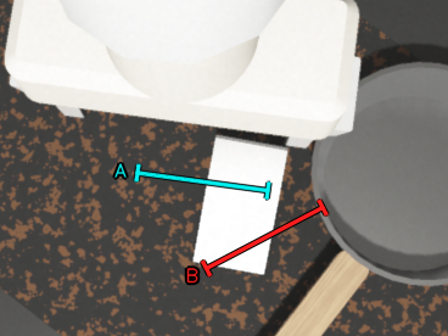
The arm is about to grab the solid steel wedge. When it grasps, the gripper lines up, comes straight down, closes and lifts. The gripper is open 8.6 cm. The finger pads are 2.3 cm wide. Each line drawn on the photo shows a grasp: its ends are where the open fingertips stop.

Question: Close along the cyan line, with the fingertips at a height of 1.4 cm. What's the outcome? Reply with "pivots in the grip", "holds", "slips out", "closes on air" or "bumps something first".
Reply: bumps something first
